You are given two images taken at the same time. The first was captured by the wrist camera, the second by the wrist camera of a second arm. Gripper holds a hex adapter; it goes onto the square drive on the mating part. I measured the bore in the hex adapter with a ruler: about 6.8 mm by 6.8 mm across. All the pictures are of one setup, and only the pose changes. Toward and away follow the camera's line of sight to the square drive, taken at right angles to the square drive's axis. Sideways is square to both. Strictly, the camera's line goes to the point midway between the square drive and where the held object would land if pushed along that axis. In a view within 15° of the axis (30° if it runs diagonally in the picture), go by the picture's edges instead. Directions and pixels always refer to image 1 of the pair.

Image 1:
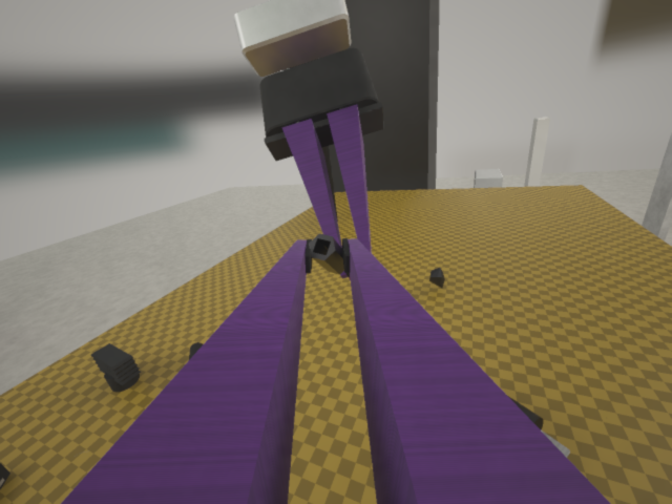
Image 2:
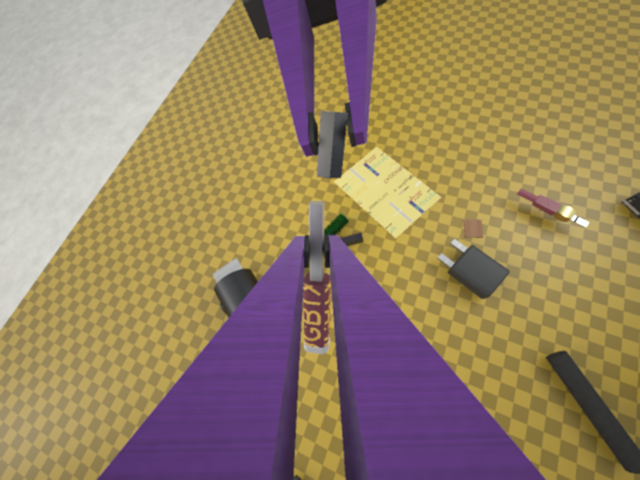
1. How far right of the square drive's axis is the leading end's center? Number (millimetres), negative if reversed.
-7.6
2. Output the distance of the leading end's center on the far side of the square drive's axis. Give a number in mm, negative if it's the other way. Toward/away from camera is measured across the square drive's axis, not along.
-4.8
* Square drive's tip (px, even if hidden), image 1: [348, 254]

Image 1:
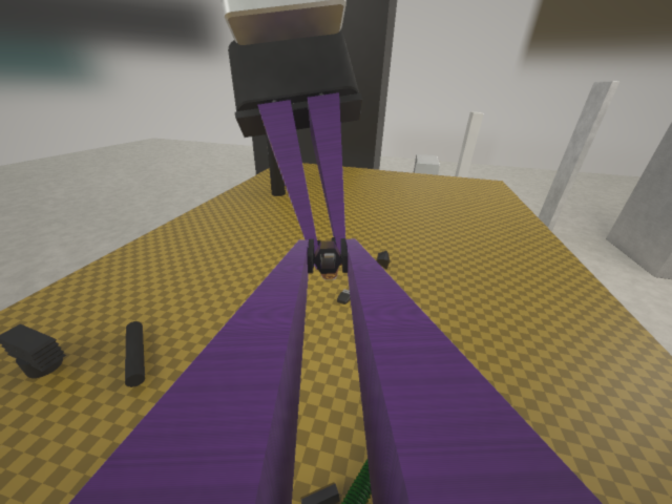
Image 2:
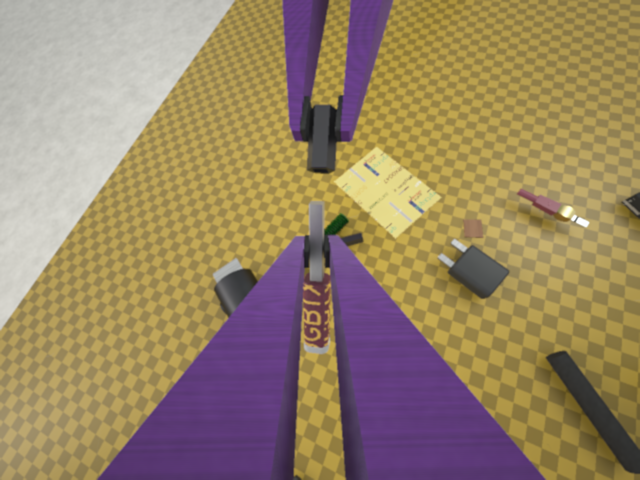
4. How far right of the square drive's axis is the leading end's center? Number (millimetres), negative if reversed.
-1.2
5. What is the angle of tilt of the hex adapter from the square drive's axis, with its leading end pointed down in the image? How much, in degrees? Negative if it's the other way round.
-22.0
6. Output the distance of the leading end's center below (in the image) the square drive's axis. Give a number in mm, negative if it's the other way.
3.6
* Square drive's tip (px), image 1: [329, 250]

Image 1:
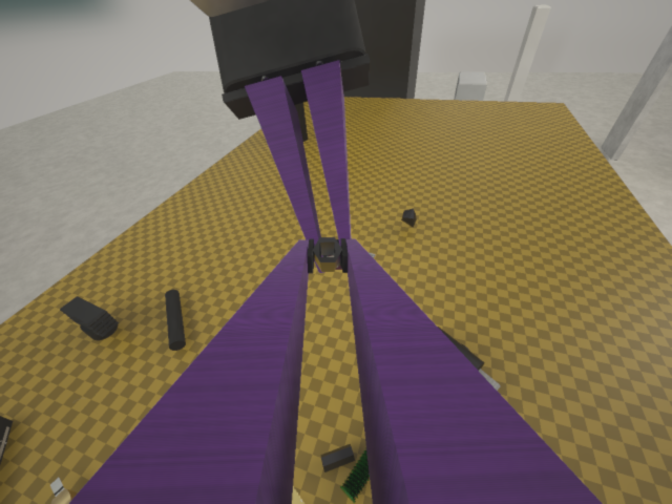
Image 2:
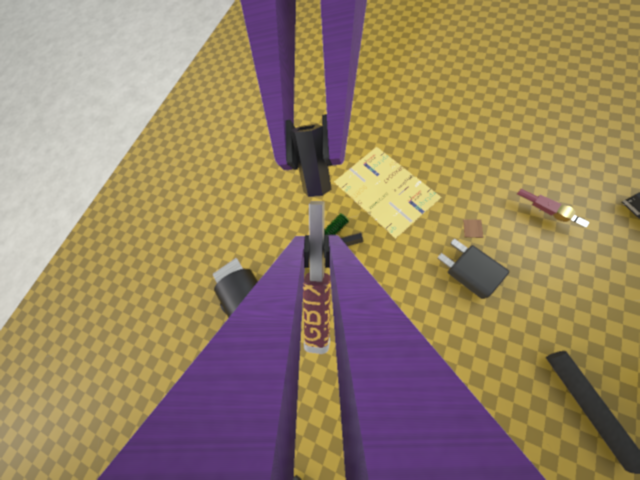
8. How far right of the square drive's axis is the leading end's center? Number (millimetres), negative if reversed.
-0.6
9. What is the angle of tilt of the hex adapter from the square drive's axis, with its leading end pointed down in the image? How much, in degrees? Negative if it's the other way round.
13.3
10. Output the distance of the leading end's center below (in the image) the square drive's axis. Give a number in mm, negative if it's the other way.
-1.2
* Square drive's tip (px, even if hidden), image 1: [330, 262]

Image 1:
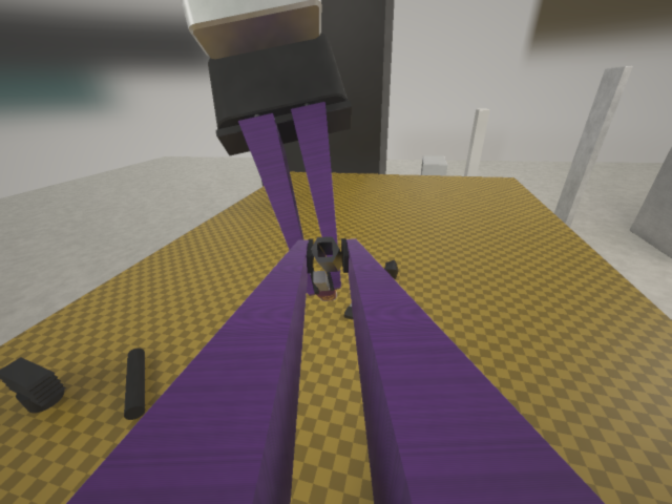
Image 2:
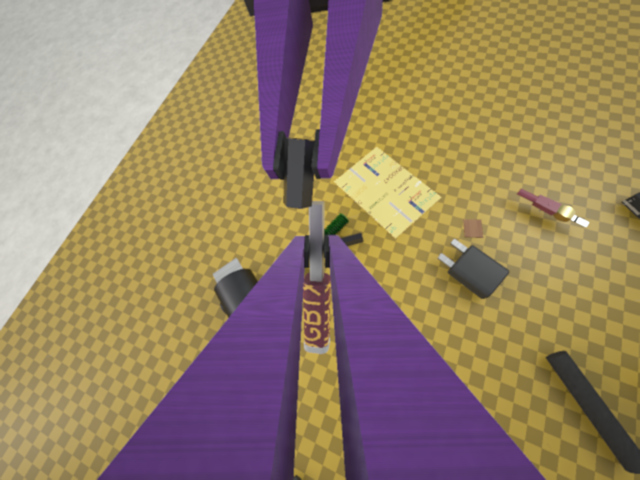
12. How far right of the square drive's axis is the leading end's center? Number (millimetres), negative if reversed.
6.8
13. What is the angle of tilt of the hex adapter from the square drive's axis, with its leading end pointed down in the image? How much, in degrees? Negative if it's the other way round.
-0.9
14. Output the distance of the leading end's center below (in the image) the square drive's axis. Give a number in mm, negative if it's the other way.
-8.2
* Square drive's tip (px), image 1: [319, 276]

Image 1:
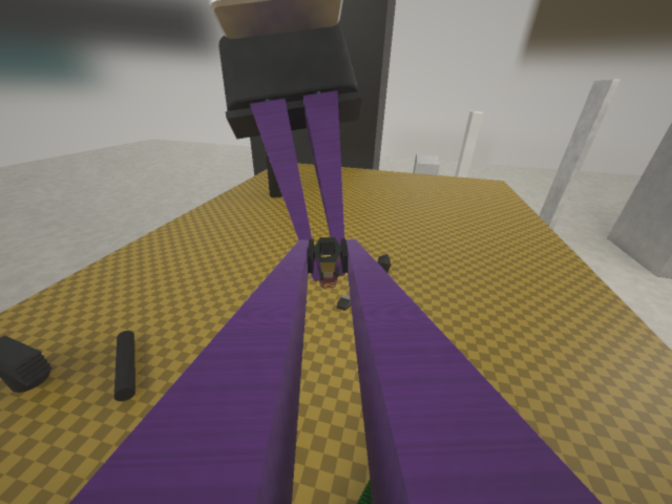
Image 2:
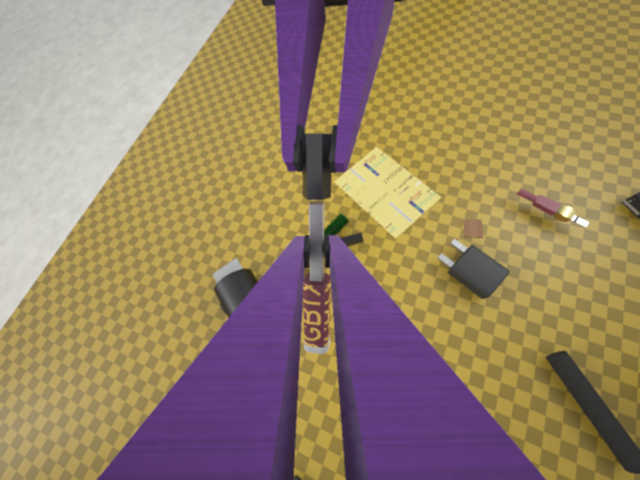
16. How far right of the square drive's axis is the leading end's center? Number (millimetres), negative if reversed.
0.0
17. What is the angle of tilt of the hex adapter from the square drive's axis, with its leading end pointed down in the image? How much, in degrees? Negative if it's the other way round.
0.0
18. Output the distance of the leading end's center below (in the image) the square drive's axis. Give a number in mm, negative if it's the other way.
0.0
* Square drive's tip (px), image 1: [327, 262]

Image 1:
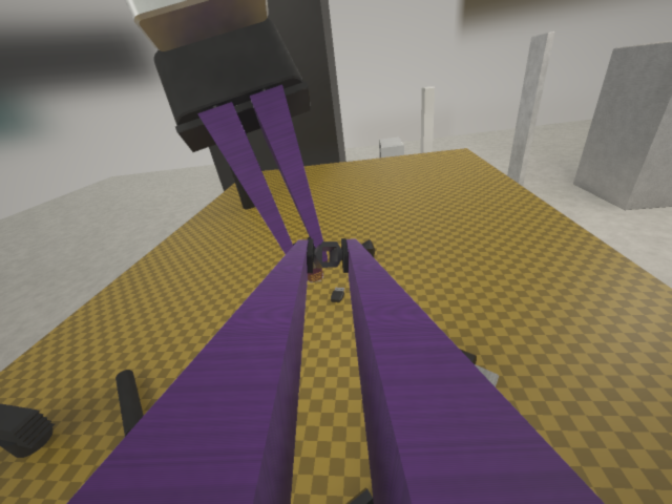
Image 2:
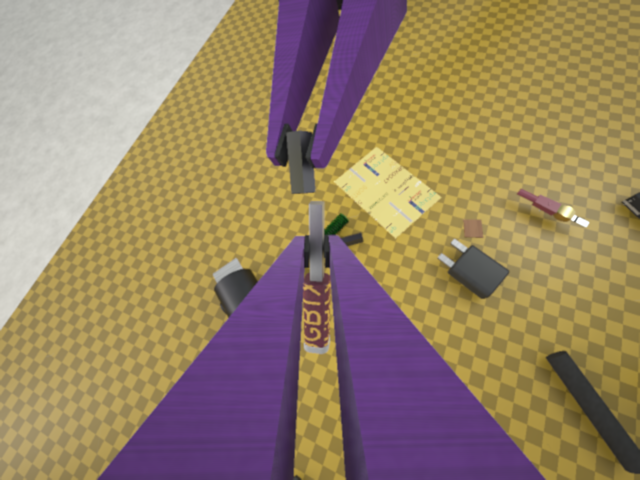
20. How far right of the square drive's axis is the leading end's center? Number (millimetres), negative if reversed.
8.9
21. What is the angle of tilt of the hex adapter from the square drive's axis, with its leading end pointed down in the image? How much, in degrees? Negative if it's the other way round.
-8.6
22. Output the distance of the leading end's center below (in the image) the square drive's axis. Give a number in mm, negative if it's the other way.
3.8
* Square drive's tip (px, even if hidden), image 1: [306, 251]
